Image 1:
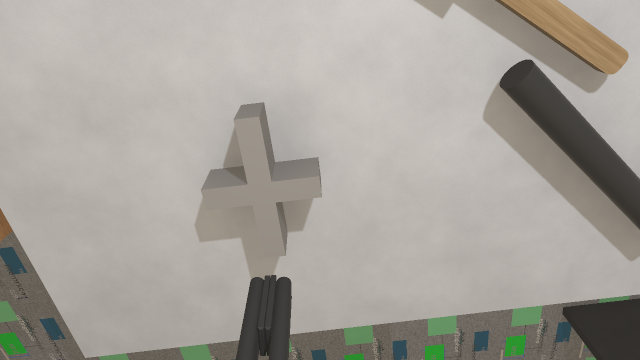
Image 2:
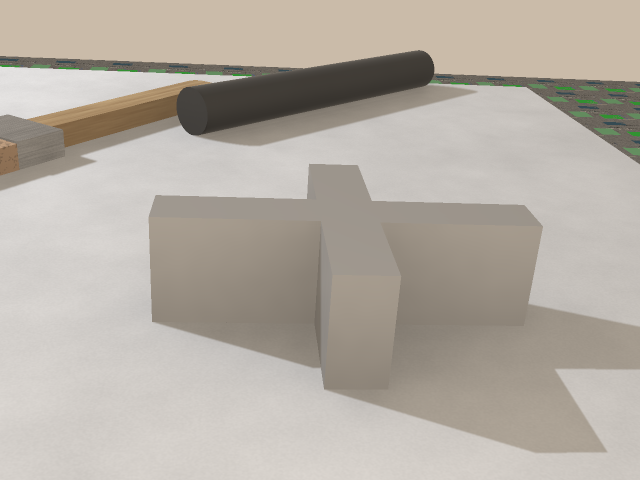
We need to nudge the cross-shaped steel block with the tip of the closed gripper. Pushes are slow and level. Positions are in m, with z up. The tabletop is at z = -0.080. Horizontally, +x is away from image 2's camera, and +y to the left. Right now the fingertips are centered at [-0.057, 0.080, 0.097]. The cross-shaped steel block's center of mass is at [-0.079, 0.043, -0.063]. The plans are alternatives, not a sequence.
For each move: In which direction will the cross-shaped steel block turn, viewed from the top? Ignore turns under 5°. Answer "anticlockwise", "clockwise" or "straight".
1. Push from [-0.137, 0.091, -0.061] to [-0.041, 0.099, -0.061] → clockwise
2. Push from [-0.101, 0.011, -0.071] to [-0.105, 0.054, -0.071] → clockwise
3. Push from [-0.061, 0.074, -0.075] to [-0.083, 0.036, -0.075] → straight
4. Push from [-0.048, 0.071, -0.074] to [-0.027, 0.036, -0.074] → clockwise
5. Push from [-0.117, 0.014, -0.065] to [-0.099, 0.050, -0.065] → clockwise
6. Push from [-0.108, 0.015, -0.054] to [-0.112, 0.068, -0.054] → clockwise
